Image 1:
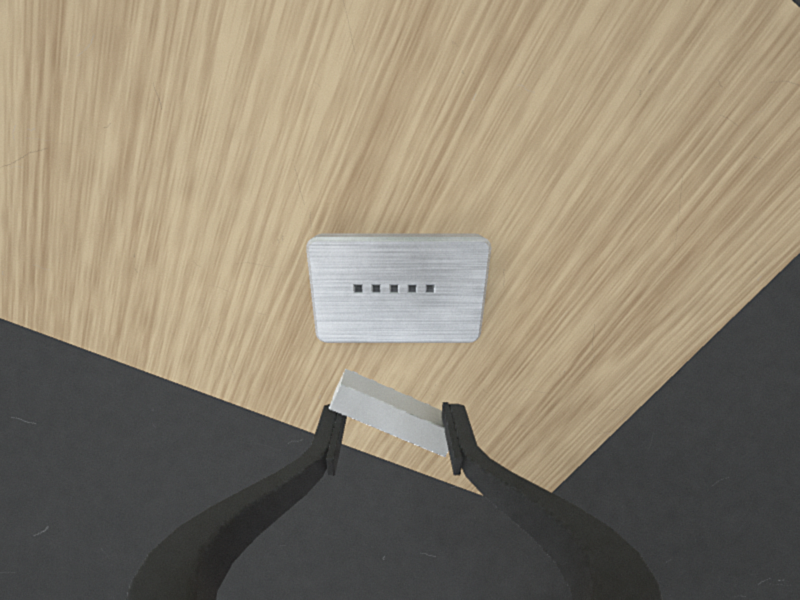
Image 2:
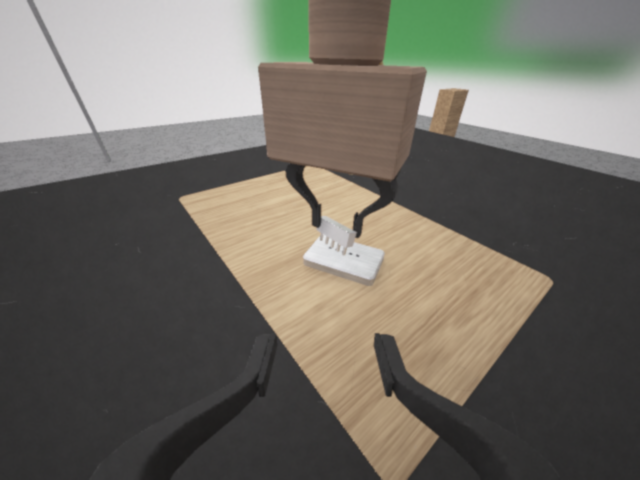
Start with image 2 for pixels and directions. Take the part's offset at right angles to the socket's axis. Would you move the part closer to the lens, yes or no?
No
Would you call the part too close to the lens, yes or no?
Yes
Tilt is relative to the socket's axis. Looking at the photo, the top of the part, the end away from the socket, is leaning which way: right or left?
right
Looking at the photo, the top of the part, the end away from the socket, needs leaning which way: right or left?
left
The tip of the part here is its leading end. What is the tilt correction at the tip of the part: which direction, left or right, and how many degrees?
Right, 8°
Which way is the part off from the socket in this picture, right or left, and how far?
Left, 12.4 mm
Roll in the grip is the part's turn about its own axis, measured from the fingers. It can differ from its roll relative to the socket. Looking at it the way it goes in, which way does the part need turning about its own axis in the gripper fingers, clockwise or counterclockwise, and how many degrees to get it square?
25° counterclockwise
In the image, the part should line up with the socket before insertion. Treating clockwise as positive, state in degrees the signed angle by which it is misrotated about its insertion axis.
+26°
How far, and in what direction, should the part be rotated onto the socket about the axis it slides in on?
26 degrees counterclockwise
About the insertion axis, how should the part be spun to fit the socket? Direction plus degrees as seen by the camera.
CCW 26°
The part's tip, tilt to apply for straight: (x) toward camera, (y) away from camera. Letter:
y
